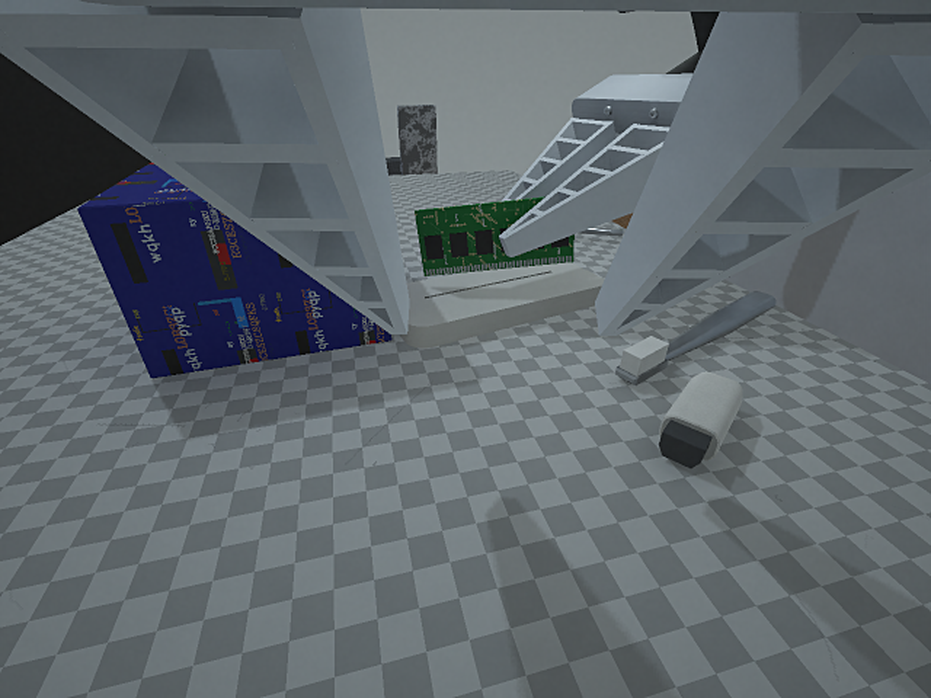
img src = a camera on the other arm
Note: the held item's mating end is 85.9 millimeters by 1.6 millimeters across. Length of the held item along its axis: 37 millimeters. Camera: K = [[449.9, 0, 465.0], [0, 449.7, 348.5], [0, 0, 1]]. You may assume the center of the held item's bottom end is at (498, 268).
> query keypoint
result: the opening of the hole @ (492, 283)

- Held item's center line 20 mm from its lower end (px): (496, 234)
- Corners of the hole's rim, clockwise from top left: (426, 296), (548, 271), (550, 272), (428, 298)
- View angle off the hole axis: 67°
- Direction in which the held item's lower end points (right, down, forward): [0.10, 0.86, 0.50]
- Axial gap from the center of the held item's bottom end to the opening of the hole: 10.4 mm
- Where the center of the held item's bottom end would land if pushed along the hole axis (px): (497, 285)
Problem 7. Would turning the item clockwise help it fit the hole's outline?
No.
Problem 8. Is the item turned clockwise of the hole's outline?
Yes.
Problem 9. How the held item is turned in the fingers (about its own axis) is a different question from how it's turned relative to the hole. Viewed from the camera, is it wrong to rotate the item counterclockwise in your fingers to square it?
No
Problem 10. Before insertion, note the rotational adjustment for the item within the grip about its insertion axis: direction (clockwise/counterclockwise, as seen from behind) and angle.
Counterclockwise, 27°
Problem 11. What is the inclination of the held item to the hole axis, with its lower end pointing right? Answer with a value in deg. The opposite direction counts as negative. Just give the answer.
6
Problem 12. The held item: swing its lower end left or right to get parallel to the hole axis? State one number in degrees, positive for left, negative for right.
6
